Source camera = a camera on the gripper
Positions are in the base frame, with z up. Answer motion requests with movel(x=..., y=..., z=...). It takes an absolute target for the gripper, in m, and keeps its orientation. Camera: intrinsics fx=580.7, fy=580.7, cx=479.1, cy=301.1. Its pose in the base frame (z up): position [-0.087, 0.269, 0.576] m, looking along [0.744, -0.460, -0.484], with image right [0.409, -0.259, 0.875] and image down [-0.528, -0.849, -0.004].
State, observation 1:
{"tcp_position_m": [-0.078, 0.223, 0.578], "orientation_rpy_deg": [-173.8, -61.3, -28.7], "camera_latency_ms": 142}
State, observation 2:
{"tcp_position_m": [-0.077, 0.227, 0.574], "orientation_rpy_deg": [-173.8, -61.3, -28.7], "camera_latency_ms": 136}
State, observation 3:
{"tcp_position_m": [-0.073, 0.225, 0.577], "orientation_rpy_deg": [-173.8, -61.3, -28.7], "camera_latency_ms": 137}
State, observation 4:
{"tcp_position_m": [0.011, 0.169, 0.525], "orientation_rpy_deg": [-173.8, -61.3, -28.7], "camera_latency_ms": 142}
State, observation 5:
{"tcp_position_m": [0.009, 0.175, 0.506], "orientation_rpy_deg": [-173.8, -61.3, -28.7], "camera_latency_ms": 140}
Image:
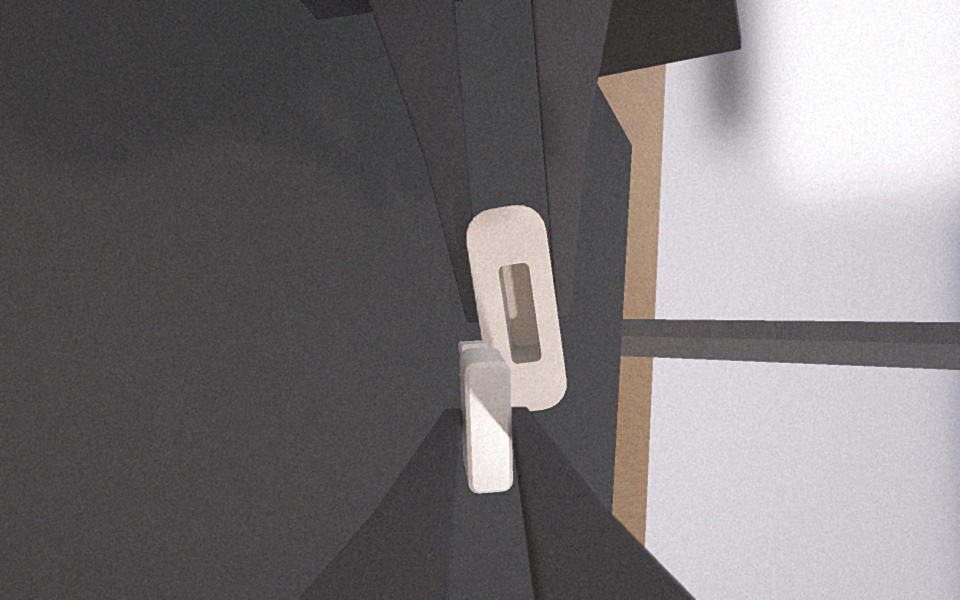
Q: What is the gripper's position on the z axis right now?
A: 0.506 m
